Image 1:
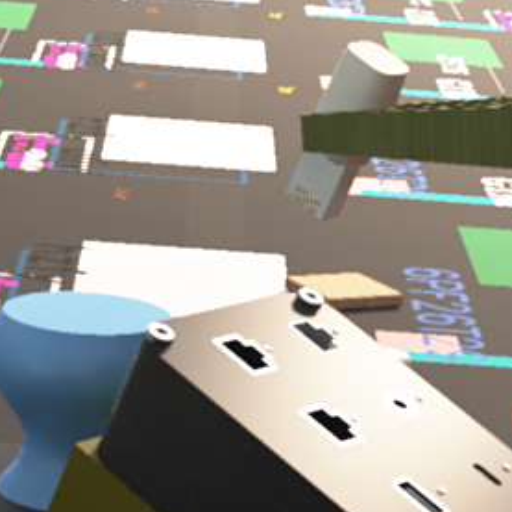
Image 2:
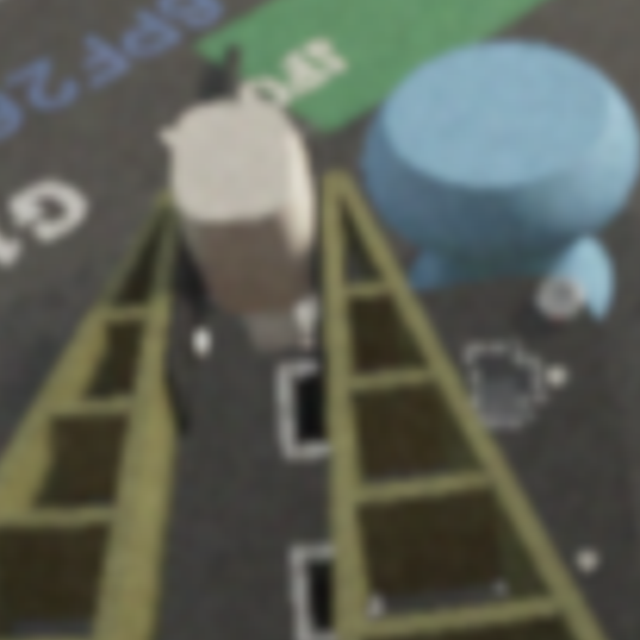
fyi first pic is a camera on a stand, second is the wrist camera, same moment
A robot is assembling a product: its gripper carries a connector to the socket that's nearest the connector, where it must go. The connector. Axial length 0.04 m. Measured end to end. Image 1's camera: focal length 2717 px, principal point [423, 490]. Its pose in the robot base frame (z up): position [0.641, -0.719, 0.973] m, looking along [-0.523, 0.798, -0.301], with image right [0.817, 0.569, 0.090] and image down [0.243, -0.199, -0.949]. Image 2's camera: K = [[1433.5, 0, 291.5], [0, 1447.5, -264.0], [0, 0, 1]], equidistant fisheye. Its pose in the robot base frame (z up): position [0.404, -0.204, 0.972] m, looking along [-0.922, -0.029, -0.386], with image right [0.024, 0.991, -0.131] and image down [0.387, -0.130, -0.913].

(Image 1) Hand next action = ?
It's lined up and straight, so slide it straight in.
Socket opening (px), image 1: [245, 354]
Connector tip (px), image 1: [311, 205]
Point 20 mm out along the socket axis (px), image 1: [276, 285]
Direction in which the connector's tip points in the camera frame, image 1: [-0.40, 0.78, 0.48]
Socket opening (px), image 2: [313, 408]
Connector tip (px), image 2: [279, 304]
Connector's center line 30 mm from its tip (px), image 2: [245, 201]
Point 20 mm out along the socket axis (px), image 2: [298, 364]
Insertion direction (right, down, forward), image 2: [0.11, 0.70, 0.71]
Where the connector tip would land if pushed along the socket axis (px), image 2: [313, 407]
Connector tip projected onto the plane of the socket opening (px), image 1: [244, 354]
